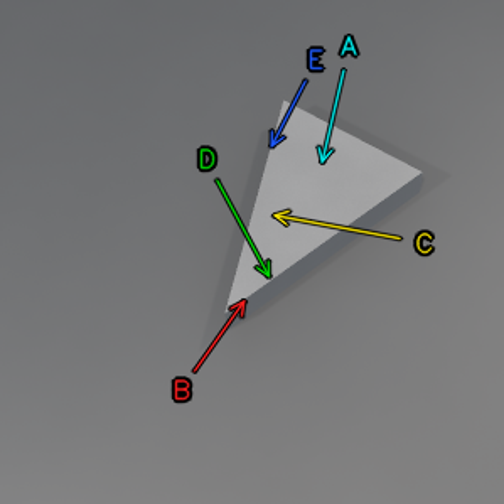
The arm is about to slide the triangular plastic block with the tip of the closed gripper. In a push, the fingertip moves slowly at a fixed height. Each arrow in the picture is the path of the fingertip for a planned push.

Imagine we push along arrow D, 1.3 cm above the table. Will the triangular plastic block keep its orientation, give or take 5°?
No
